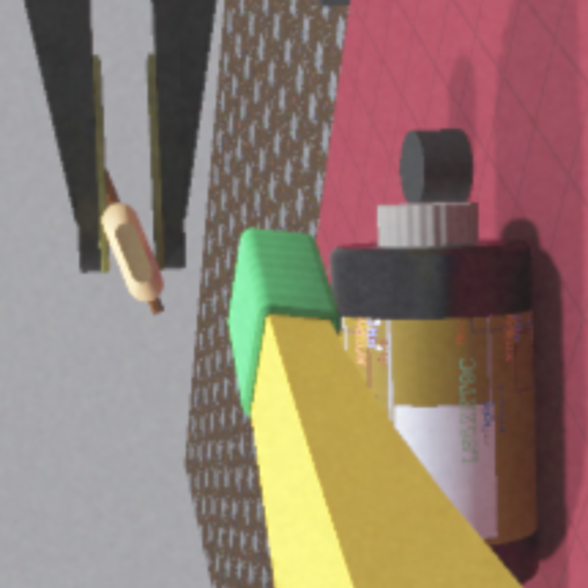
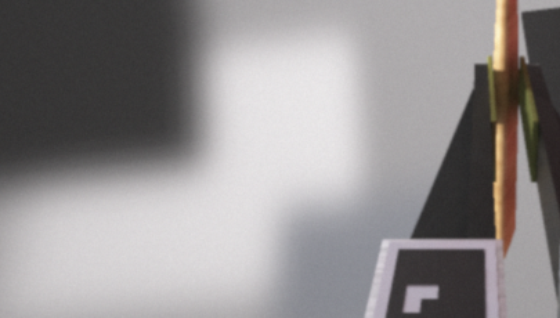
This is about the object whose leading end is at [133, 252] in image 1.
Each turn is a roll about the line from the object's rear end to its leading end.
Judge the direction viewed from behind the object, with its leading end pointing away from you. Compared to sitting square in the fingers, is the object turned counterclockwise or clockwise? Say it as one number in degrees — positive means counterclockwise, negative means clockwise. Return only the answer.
-20

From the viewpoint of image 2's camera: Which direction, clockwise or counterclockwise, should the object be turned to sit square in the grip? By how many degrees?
20° counterclockwise

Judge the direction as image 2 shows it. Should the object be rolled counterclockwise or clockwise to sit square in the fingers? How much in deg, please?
20° counterclockwise
